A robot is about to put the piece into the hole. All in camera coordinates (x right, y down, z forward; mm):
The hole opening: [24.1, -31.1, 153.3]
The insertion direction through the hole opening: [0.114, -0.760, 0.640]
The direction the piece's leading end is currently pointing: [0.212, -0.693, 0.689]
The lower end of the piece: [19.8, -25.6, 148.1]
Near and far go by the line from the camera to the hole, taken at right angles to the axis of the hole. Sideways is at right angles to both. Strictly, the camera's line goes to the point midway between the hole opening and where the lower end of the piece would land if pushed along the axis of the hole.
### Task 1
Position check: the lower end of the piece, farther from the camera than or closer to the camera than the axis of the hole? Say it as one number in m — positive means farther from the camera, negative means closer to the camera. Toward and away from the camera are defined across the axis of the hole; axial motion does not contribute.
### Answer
-0.0008
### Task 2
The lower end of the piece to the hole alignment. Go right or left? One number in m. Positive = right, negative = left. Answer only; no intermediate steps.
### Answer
+0.0034
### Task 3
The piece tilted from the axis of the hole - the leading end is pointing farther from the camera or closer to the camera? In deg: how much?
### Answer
Farther, 5.1°
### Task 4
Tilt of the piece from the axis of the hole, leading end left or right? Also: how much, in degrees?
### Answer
Right, 5.3°
